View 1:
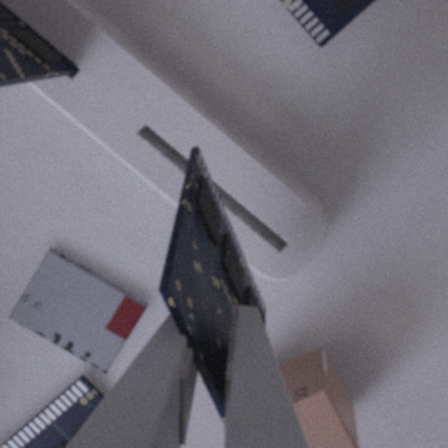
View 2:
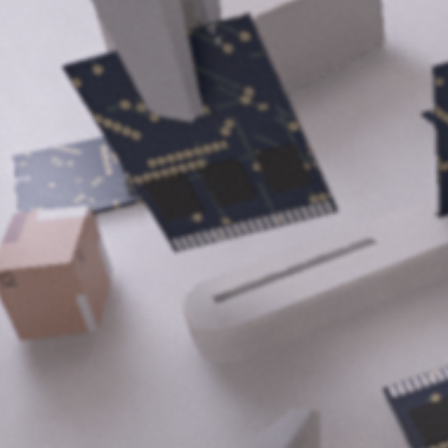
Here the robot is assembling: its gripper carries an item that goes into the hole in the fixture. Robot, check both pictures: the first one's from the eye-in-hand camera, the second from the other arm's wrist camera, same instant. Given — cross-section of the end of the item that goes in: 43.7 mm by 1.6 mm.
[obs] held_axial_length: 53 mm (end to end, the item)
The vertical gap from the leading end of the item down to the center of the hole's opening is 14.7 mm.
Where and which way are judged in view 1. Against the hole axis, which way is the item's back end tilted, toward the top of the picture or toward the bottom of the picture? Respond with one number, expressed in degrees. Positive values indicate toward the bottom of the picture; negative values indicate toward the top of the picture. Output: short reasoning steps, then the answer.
Leading end at [230, 230]
50 mm back along its center line: [216, 385]
If it were straight, that would be at [201, 312]
The difference has a component of 77.1 px toward the bottom of the picture
At about 5.89 px/mm, that's 77.1 / 5.89 = 13.1 mm
Its back end leans asin(13.1 / 50) = 15° that way, so its leading end points toward the top of the picture
Answer: 15

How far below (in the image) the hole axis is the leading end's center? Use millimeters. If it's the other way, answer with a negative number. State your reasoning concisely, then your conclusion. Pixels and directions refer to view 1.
Leading end at [230, 230], hole at [213, 188]
Gap along the axis ≈ 14.7 mm
Pushed straight in, it lands at [236, 215]
Its miss has a component of 26.3 px toward the bottom of the picture
Scale that way ≈ 4.02 px/mm
Offset = 26.3 / 4.02 = 6.5 mm
Answer: 6.5

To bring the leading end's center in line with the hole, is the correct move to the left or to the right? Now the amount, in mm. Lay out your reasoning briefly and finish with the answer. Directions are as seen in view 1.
Leading end at [230, 230], hole at [213, 188]
Gap along the axis ≈ 14.7 mm
Pushed straight in, it lands at [236, 215]
Its miss has a component of 22.1 px to the right
Scale that way ≈ 4.11 px/mm
Offset = 22.1 / 4.11 = 5.4 mm
Answer: Left, 5.4 mm

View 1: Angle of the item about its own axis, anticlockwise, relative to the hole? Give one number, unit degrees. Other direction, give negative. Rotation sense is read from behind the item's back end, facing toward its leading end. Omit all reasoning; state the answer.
-31

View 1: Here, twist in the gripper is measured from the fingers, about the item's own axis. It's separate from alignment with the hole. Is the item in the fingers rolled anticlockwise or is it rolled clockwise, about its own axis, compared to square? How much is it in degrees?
Anticlockwise, 21°
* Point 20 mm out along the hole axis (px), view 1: [203, 207]
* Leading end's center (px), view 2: [256, 231]
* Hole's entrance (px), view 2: [297, 268]
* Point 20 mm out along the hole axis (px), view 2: [286, 206]
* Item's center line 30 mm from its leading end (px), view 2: [201, 129]
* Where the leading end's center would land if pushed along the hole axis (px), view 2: [265, 276]
